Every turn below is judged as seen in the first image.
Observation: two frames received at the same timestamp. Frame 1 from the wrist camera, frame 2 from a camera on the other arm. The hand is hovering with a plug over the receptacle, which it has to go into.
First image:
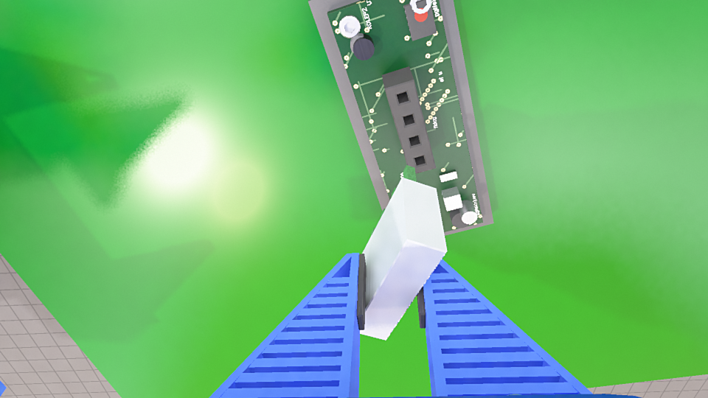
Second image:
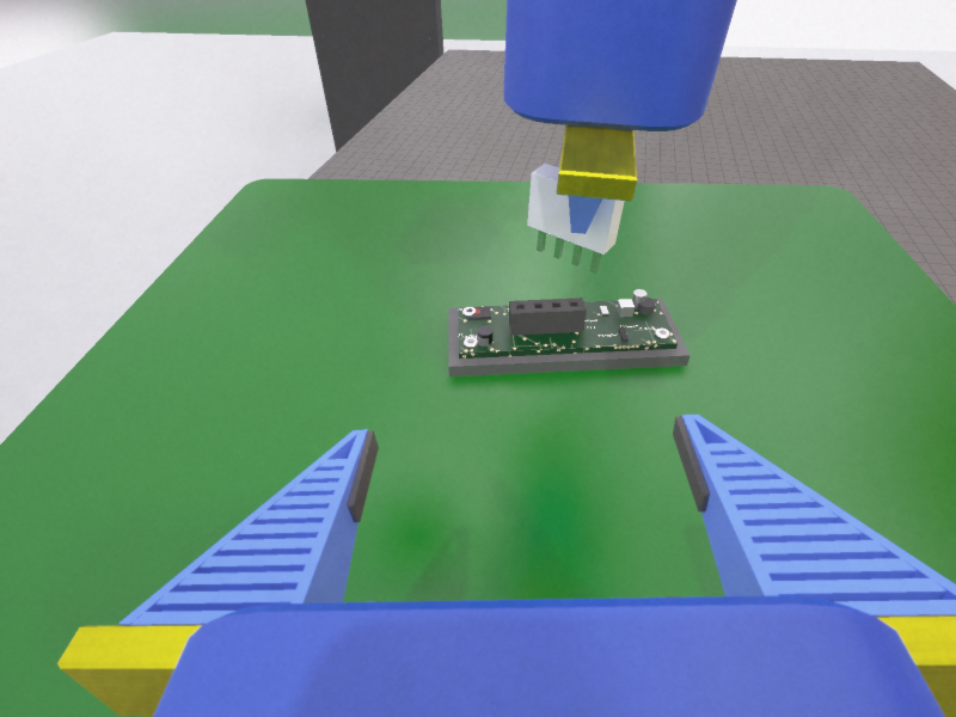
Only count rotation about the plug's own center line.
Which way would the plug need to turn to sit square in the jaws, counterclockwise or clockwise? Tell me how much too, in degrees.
counterclockwise, 26°
